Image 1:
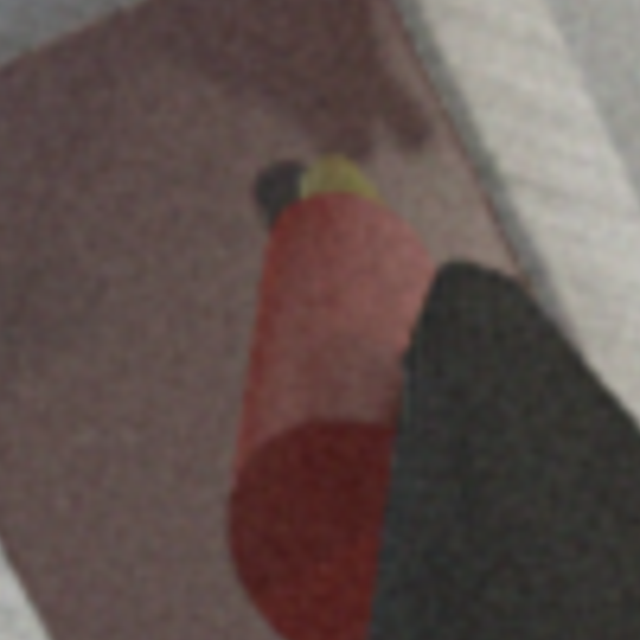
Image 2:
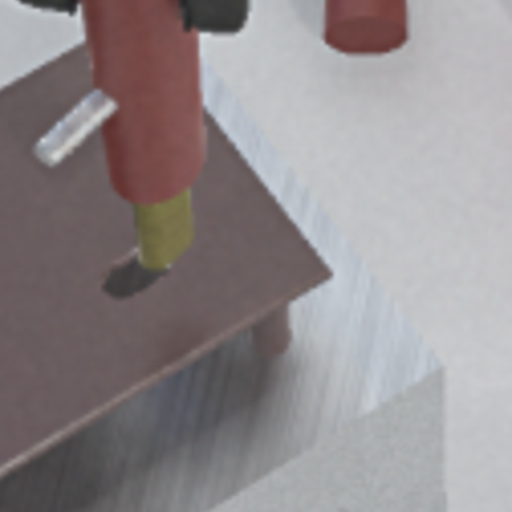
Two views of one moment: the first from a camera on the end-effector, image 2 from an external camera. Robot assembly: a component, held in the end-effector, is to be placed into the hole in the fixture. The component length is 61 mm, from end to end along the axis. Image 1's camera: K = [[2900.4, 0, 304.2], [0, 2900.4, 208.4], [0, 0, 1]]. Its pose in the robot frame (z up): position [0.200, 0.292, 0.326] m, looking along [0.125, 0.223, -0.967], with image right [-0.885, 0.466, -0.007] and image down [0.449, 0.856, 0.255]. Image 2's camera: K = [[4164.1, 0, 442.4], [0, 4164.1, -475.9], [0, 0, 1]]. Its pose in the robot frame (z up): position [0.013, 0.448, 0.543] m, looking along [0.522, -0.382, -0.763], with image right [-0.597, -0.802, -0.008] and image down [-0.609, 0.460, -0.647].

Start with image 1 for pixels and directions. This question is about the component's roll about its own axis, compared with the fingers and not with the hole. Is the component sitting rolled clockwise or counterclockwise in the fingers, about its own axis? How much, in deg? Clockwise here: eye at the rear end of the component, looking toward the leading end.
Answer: Clockwise, 30 degrees
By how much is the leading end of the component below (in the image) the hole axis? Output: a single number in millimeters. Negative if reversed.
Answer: -3.7
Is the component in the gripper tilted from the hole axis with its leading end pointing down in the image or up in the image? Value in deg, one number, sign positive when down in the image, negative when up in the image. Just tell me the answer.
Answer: 0
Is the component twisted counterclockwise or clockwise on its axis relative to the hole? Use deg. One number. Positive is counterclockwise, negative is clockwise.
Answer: 14
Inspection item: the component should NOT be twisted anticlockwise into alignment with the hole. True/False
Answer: True
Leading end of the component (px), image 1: [348, 201]
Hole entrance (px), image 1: [297, 216]
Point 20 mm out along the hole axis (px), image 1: [294, 299]
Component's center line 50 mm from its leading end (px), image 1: [357, 464]
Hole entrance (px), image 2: [135, 272]
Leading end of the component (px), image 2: [166, 246]
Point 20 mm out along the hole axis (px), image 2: [123, 178]
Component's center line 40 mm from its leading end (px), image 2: [143, 45]
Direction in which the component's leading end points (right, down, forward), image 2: [0.01, 0.65, 0.76]
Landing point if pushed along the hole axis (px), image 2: [172, 294]
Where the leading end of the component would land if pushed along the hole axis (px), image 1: [347, 163]
